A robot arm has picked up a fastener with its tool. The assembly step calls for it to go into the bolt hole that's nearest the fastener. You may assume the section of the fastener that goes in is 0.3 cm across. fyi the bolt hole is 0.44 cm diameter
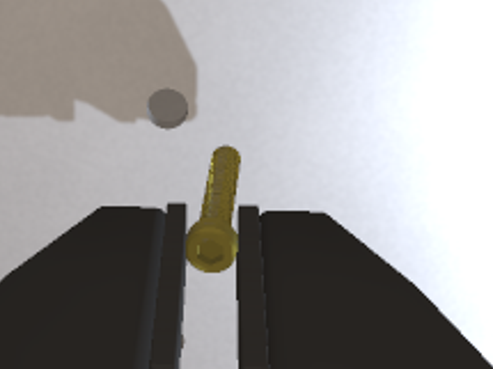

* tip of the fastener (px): [226, 158]
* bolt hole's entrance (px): [167, 108]
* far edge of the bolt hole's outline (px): [166, 129]
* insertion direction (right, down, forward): [0.05, -0.26, 0.96]
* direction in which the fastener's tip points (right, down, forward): [0.13, -0.40, 0.91]
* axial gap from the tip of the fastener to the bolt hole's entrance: 8.3 mm
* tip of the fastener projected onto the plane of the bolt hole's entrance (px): [226, 133]

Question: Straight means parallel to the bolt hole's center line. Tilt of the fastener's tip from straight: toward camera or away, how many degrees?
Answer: Toward, 9°

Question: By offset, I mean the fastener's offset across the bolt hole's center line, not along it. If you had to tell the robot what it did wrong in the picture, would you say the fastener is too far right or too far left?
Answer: I'd say it's too far right.

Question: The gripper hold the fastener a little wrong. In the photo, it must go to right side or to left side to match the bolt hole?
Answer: Left side

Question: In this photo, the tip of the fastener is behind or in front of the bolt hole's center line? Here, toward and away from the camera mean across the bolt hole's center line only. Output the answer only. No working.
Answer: behind

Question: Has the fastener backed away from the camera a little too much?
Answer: Yes

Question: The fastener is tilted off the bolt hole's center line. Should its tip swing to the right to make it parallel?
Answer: no

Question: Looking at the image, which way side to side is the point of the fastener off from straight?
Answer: Right
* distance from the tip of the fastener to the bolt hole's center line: 6.8 mm
